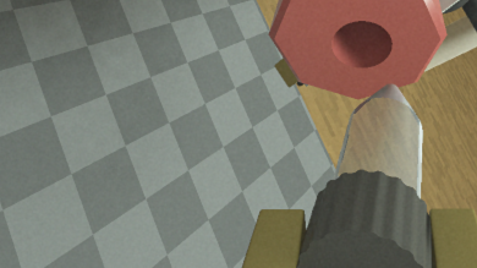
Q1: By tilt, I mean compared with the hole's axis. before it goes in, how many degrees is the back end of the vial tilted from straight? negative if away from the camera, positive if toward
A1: +13°
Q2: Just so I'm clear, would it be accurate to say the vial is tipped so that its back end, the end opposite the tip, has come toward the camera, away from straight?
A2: Yes
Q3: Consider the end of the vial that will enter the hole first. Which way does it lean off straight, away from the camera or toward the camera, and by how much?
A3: Away from the camera, 13°
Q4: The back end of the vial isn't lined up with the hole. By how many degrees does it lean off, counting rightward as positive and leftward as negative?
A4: -7°
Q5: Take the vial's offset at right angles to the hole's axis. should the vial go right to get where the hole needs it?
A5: no
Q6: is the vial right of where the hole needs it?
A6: yes
